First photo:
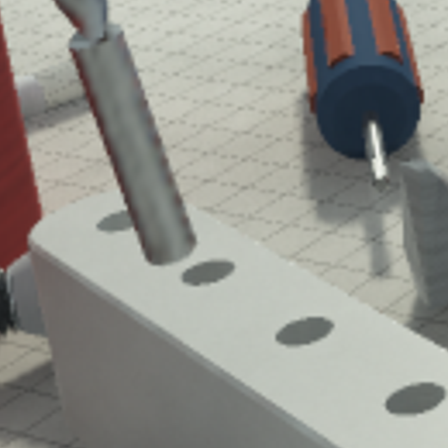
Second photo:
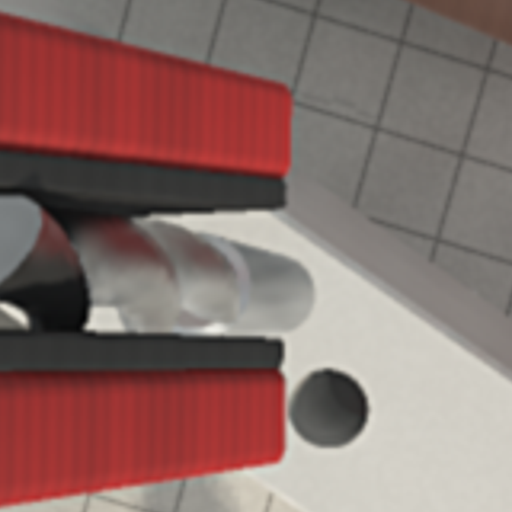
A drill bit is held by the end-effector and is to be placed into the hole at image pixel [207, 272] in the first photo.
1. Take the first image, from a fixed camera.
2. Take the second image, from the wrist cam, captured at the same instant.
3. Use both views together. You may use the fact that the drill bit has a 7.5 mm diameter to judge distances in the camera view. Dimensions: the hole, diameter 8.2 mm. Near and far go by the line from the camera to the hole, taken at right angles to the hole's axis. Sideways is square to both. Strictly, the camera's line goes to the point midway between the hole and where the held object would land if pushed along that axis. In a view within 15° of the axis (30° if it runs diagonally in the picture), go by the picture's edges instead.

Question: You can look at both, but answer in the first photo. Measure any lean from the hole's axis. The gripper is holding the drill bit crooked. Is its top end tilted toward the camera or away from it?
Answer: toward

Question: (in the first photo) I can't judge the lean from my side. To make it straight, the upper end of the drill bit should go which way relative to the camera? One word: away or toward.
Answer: away

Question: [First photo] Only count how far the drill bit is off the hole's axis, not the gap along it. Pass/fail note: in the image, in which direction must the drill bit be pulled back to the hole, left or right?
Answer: Right

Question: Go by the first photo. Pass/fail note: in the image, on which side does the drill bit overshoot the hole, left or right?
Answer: Left

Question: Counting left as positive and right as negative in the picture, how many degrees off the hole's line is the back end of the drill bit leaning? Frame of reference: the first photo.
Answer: 7°

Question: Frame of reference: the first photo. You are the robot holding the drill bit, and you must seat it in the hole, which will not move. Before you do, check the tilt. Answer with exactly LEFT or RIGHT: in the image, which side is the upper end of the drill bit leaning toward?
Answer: LEFT

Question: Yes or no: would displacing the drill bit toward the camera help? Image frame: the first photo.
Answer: No
